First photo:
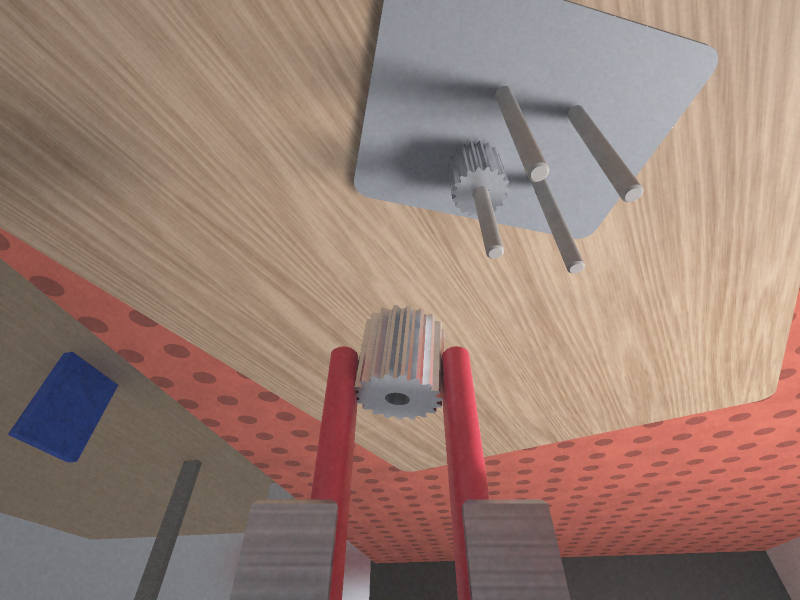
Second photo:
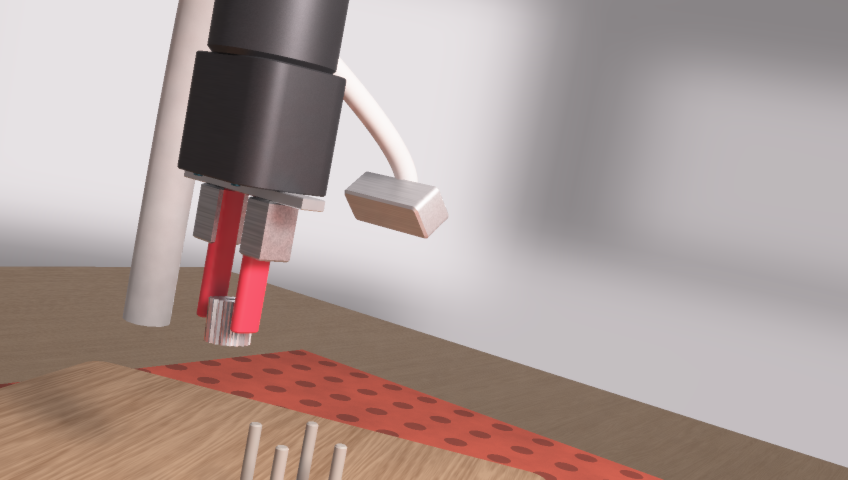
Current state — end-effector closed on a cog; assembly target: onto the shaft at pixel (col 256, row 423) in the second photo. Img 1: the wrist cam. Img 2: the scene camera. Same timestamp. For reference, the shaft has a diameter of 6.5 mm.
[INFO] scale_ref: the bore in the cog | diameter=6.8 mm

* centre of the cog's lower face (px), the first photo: (404, 331)
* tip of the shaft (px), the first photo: (495, 253)
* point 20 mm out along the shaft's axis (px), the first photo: (505, 293)
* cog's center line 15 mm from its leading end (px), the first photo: (400, 372)
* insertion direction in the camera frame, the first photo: [0.00, -0.74, 0.67]
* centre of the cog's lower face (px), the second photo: (227, 342)
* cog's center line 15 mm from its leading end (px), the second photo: (230, 314)
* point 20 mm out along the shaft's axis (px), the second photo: (262, 386)
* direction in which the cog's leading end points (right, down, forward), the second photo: [-0.12, 0.99, 0.03]
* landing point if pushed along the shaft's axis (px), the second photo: (216, 403)
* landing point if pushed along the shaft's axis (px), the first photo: (403, 258)

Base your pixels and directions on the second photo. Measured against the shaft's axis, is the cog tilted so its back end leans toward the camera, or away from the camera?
away

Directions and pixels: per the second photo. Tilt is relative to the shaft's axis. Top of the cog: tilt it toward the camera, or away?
Toward

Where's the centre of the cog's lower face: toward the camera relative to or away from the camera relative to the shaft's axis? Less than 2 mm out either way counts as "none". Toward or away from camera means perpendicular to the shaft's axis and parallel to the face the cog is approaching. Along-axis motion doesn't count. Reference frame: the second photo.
away

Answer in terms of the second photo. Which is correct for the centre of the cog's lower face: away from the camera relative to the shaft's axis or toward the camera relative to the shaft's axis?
away

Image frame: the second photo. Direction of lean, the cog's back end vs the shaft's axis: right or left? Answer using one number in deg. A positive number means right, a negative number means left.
-3

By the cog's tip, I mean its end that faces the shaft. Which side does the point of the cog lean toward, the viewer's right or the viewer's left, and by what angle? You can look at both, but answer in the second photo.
The viewer's right, 3°

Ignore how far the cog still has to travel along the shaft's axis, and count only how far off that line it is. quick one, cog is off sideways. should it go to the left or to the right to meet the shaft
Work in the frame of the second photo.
to the right

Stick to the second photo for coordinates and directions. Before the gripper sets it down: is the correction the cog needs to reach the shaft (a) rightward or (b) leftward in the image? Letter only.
a
